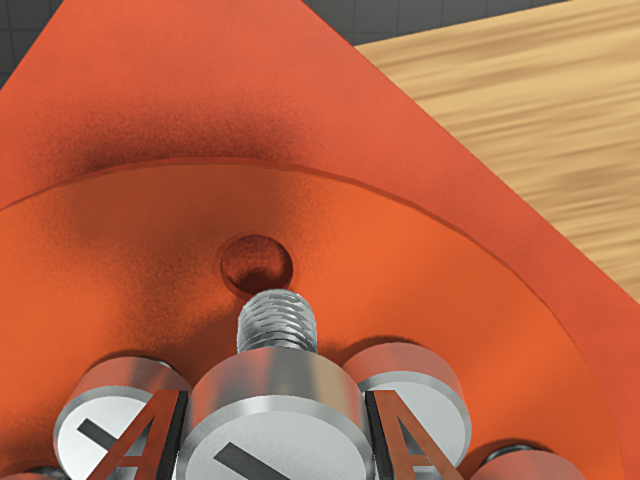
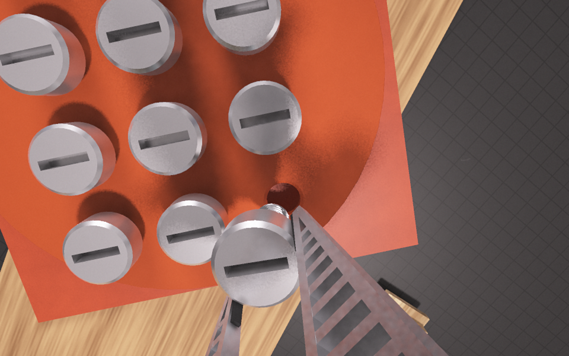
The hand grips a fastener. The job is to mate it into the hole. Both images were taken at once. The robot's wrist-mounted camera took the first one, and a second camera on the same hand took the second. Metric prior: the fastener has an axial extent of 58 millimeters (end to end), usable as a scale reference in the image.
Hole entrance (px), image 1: (255, 271)
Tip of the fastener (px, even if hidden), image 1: (277, 320)
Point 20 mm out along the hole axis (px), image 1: (248, 301)
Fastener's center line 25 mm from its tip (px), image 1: (276, 378)
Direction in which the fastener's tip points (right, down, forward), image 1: [-0.04, -0.43, 0.90]
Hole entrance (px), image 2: (283, 200)
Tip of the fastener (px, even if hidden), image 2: (272, 219)
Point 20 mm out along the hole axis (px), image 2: (285, 209)
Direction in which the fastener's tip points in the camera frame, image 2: [0.08, -0.20, 0.98]
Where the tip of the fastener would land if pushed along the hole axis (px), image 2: (272, 206)
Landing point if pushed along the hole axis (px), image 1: (283, 282)
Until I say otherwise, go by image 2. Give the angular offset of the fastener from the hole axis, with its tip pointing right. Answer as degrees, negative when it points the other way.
7
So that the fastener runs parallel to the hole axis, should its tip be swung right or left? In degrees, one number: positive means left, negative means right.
7
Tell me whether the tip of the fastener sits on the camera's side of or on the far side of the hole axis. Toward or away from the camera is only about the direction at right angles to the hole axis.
Far side
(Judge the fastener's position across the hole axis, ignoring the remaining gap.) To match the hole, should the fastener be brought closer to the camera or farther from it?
Closer
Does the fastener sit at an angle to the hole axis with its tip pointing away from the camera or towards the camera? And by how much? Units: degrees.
1° away
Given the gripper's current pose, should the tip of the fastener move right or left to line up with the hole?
Right
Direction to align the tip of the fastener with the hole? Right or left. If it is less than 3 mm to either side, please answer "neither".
Right
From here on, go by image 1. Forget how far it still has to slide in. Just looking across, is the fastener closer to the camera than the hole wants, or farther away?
farther away
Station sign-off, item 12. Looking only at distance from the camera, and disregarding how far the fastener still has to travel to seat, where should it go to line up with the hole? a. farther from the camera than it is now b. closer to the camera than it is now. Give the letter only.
b
